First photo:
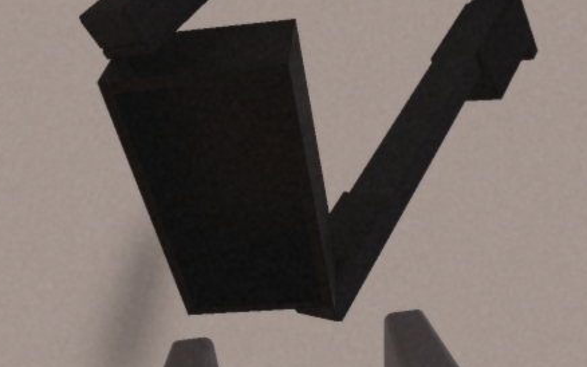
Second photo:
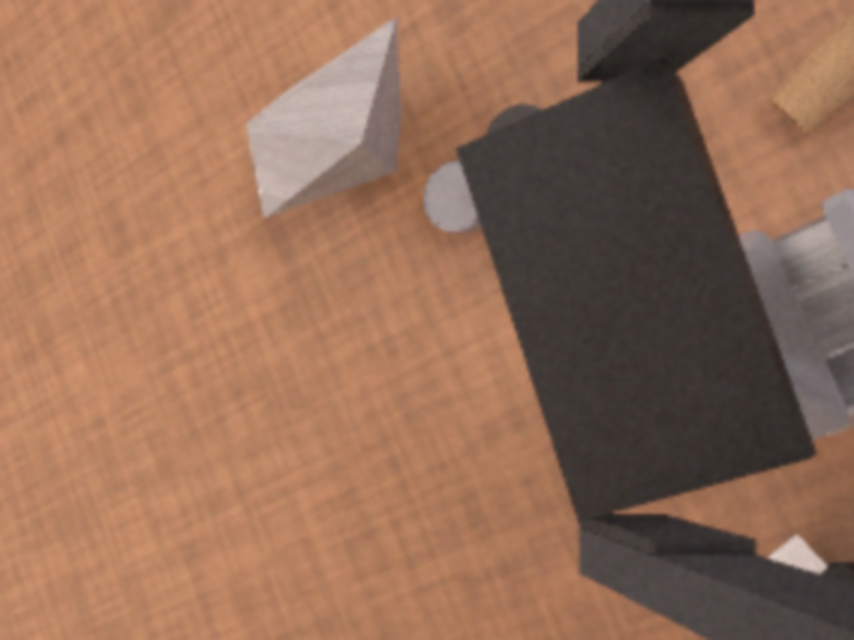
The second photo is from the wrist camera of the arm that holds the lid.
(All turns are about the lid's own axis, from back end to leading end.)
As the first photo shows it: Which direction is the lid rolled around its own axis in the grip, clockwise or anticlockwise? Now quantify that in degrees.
18° clockwise
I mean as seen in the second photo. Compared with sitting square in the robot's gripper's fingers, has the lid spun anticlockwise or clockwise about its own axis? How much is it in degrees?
18° anticlockwise
